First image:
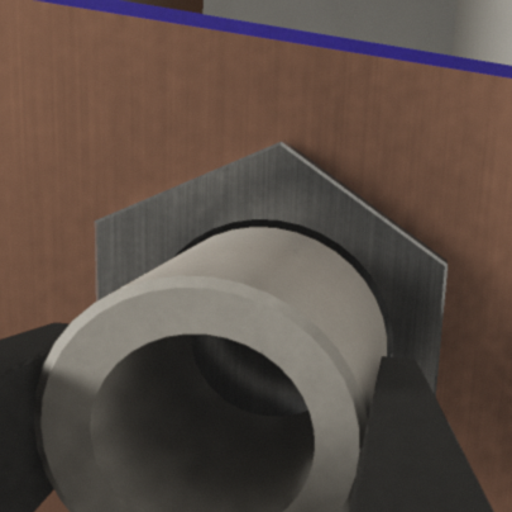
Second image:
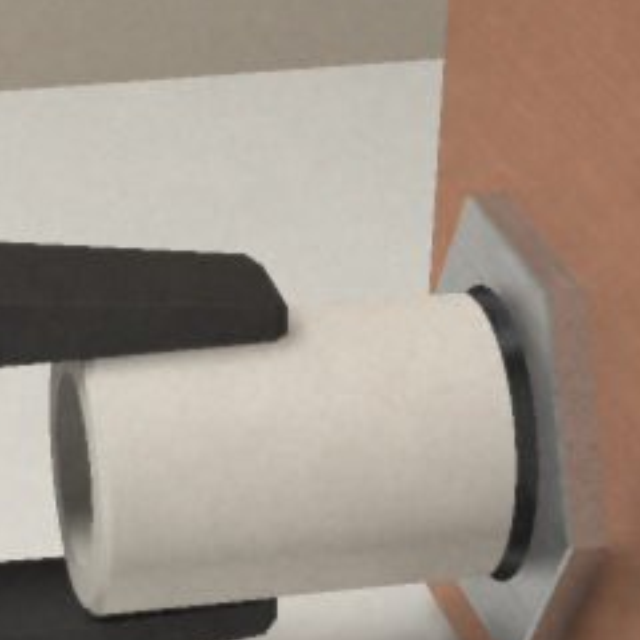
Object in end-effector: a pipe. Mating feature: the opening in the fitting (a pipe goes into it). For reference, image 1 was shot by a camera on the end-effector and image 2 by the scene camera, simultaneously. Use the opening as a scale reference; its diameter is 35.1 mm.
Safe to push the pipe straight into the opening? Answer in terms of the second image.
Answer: Yes. It's lined up and straight, so guide it straight in.

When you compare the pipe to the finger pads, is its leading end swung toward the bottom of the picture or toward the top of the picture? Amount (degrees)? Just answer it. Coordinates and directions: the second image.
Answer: 0°
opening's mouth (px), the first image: [273, 340]
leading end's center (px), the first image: [270, 344]
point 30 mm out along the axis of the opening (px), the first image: [238, 391]
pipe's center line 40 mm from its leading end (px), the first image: [218, 420]
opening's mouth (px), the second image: [488, 433]
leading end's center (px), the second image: [469, 435]
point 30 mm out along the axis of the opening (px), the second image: [240, 455]
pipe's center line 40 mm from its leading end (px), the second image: [134, 463]
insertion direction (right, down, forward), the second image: [0.97, -0.10, 0.24]
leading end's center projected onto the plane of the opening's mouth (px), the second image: [488, 433]
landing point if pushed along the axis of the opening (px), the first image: [273, 340]

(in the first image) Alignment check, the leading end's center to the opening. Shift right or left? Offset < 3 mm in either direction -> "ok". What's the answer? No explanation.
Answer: ok
